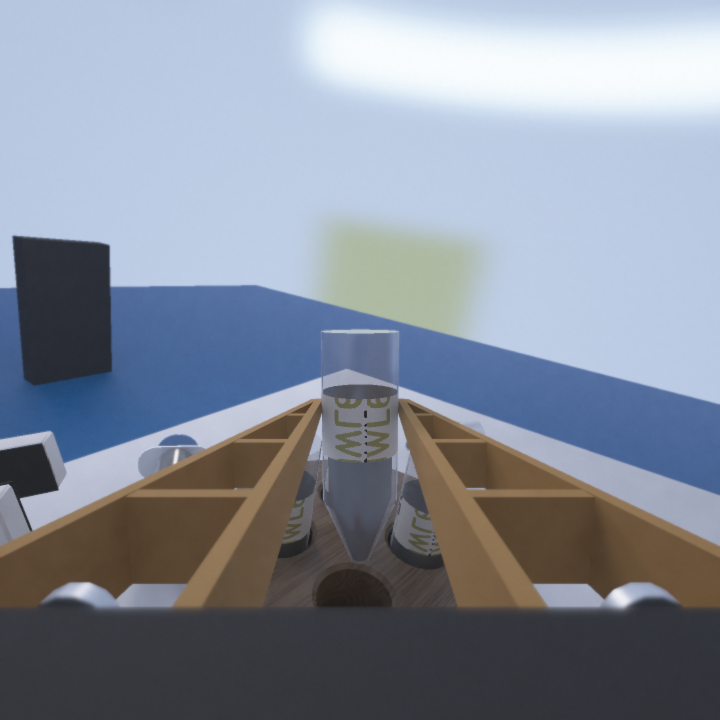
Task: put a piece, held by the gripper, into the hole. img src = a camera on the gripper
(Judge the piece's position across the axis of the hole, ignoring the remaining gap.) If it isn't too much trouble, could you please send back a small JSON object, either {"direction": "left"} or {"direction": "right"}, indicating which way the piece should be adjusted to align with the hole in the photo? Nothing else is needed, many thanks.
{"direction": "right"}
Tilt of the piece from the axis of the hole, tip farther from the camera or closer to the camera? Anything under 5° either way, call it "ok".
closer
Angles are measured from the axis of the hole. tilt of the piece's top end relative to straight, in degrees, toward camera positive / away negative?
-8°
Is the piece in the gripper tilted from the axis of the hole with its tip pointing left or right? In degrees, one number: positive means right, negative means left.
+10
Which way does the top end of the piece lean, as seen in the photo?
Left
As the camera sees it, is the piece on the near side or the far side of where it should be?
the near side
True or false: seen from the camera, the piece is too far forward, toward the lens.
True
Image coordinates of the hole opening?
[355, 595]
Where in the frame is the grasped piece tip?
[360, 558]
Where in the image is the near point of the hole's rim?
[348, 630]
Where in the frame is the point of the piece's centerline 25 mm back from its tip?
[360, 497]
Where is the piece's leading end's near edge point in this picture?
[358, 564]
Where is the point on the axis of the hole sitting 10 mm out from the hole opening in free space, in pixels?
[358, 576]
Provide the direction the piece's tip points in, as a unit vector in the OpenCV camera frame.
[0.00, 0.99, 0.12]
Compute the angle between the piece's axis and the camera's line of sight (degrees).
57
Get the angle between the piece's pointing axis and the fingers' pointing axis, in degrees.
90
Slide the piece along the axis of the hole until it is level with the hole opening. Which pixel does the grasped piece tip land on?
[352, 601]
